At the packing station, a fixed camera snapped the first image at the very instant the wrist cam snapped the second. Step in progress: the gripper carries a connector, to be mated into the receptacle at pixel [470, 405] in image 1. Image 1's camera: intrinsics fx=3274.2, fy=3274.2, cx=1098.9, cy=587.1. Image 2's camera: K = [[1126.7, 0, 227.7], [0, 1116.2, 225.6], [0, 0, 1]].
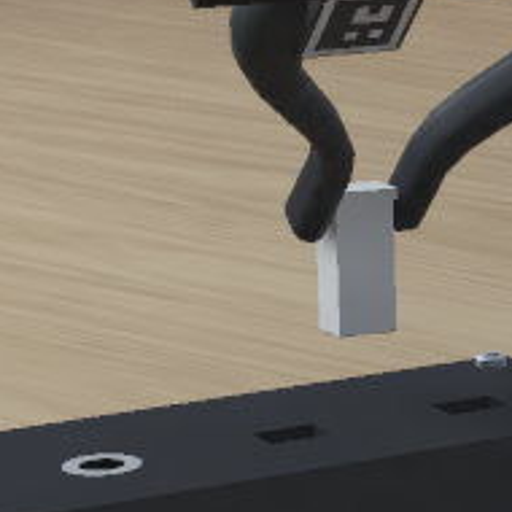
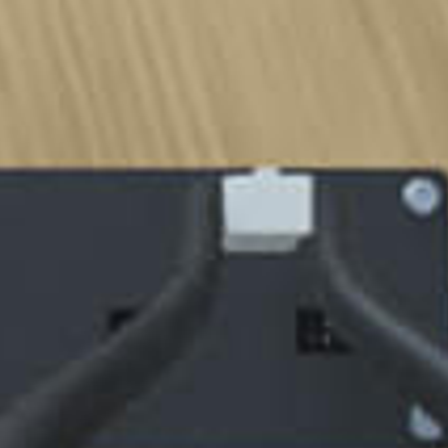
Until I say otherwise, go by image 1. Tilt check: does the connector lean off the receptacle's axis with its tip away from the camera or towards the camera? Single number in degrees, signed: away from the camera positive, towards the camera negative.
-2
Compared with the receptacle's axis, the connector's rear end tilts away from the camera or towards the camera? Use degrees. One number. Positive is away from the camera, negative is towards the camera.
2
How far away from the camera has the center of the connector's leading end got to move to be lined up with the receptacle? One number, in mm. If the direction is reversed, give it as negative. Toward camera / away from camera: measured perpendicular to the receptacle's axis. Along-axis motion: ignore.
-9.1
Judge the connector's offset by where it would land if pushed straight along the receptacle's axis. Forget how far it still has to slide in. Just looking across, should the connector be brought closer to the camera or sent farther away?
closer
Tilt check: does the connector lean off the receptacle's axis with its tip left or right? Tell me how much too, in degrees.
left, 1 degree
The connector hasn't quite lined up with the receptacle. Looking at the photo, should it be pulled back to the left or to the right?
It should be pulled back to the right.
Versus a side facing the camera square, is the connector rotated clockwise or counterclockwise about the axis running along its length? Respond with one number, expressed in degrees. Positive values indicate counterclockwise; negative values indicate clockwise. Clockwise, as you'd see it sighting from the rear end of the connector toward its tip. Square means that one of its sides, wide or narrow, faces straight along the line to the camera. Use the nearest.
26
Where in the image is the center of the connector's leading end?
(358, 331)
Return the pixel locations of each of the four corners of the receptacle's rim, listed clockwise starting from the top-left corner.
(430, 405), (488, 395), (510, 405), (452, 415)
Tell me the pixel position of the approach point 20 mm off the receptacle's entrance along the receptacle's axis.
(465, 289)
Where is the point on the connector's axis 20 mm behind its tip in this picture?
(354, 214)
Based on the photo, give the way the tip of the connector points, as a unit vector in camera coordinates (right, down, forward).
[-0.03, 0.96, 0.28]
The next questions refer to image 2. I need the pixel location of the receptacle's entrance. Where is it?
(328, 330)
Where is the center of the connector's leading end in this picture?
(257, 229)
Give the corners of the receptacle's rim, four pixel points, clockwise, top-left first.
(295, 307), (359, 307), (360, 353), (296, 353)
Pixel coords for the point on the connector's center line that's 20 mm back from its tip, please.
(265, 209)
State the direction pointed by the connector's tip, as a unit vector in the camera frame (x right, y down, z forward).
[-0.03, 0.15, 0.99]
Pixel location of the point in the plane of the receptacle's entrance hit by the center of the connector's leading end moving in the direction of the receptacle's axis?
(256, 237)
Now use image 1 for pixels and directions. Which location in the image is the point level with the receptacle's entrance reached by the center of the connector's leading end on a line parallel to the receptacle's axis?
(361, 395)
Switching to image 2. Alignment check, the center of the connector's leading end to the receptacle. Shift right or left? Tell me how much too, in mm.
right, 12.2 mm
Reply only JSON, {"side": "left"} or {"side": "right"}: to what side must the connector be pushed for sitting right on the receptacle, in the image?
{"side": "right"}
